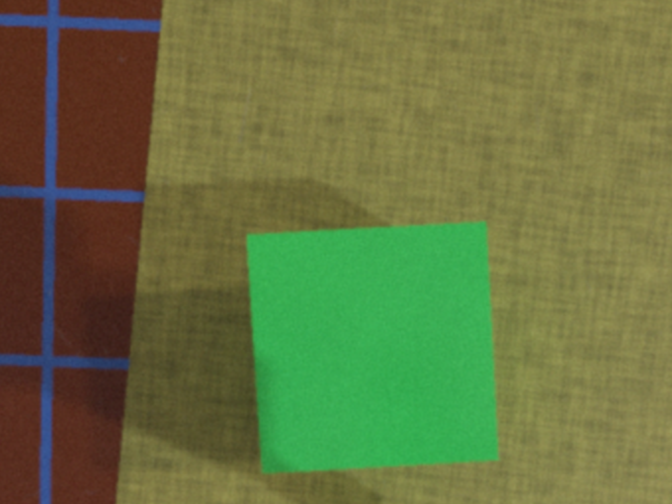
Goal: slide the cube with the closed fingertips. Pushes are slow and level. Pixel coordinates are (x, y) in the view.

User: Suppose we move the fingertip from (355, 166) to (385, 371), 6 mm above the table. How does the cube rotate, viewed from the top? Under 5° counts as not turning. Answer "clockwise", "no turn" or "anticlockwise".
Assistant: no turn
